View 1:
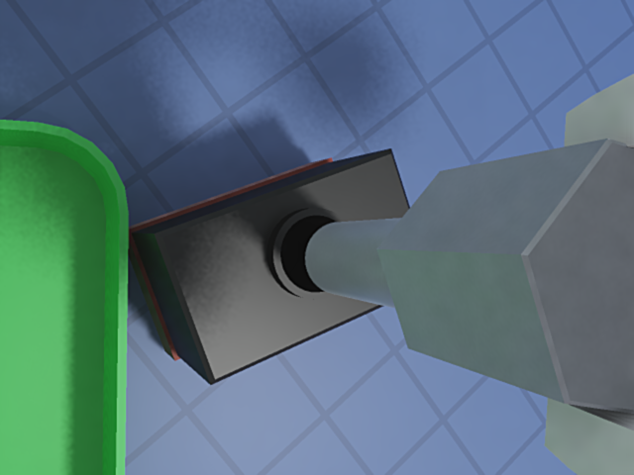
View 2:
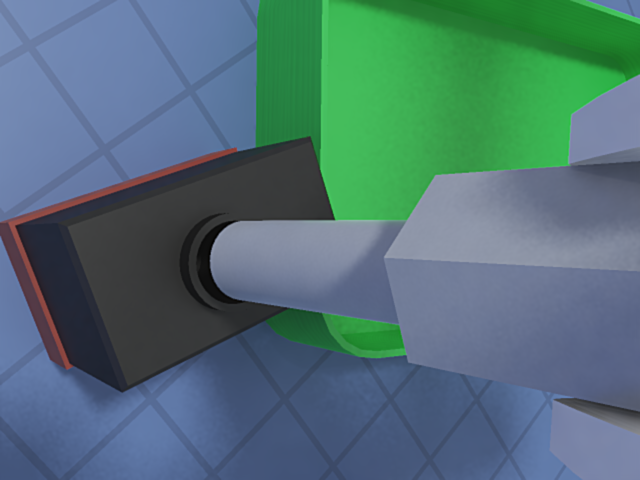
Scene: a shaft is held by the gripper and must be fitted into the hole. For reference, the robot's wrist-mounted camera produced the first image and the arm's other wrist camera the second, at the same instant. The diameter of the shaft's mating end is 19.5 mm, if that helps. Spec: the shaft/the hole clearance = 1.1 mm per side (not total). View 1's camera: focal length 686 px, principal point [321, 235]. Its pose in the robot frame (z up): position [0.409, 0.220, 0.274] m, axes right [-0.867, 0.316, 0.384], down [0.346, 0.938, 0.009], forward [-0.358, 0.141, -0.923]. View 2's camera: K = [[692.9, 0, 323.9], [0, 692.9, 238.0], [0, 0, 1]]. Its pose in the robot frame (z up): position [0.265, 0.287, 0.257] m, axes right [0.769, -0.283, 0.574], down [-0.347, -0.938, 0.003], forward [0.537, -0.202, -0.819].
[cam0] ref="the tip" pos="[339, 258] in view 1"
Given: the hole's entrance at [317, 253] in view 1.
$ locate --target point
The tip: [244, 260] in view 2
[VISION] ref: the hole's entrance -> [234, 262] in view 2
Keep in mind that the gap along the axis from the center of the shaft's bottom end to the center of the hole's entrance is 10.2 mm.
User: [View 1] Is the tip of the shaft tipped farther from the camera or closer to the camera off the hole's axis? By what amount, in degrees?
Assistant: 4° farther

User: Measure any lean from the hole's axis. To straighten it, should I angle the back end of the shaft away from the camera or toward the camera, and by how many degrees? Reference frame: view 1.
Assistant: Away from the camera, 4 degrees

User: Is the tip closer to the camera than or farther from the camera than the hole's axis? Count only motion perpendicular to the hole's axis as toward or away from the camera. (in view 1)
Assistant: farther

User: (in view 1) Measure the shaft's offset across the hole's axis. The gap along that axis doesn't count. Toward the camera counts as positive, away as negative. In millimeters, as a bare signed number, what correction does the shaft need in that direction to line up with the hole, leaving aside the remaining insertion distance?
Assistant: 2.6
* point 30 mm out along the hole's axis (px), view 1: [364, 258]
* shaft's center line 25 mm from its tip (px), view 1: [376, 261]
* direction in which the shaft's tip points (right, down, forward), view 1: [-0.31, 0.00, 0.95]
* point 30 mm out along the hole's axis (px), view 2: [297, 266]
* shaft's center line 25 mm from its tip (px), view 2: [307, 265]
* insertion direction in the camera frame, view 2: [-0.57, 0.00, 0.82]
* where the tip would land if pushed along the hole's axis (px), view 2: [226, 259]
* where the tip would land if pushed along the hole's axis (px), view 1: [325, 256]
